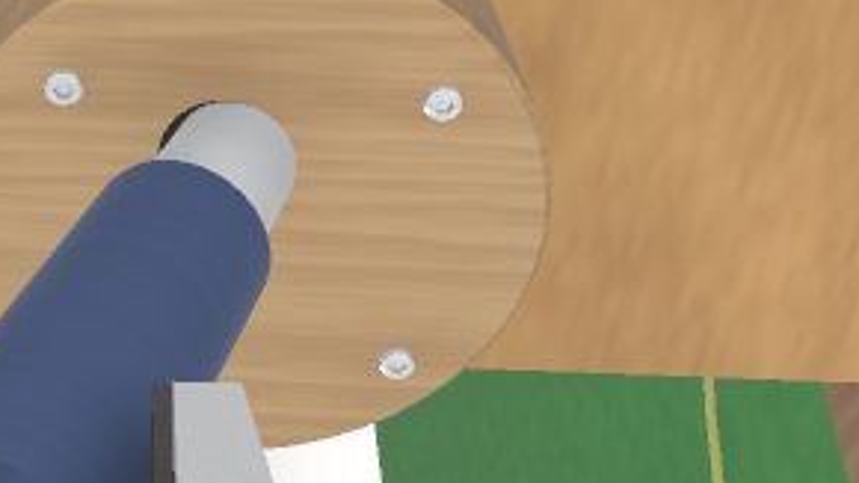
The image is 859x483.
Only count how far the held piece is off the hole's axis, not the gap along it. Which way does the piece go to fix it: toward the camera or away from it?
Away from the camera, 3.0 mm.
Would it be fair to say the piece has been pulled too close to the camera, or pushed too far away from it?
pulled
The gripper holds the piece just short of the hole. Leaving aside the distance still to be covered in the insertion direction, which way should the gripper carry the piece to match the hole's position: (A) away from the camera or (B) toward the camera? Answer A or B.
A
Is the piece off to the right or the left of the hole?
It's off to the right.
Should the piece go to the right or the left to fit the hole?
It should go to the left.
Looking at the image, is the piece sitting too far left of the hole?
No
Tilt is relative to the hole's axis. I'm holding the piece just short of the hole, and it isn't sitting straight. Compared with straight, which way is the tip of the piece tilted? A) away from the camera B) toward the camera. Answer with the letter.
A
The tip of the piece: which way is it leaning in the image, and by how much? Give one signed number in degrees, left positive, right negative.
-18°
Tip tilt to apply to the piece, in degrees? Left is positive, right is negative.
+18°
